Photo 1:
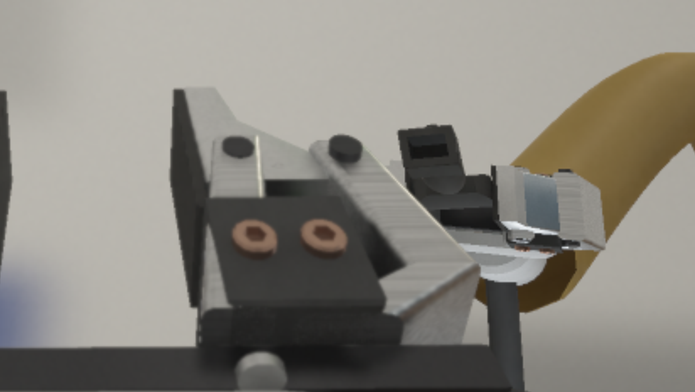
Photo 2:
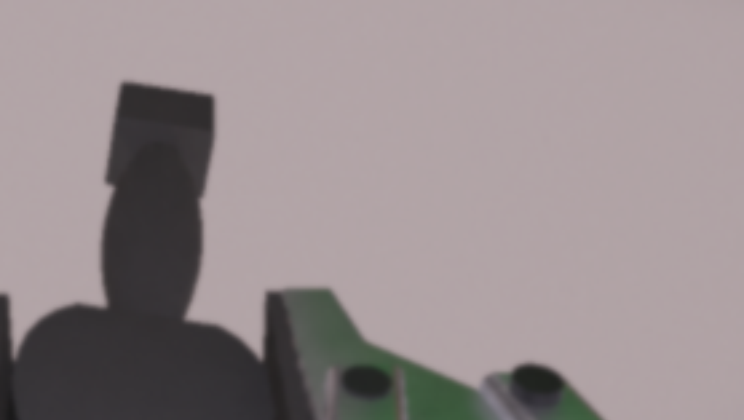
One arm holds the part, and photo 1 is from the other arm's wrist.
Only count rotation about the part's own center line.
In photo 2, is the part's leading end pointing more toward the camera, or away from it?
away
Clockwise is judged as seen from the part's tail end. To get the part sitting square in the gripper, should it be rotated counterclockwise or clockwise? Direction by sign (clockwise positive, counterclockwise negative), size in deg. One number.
-9
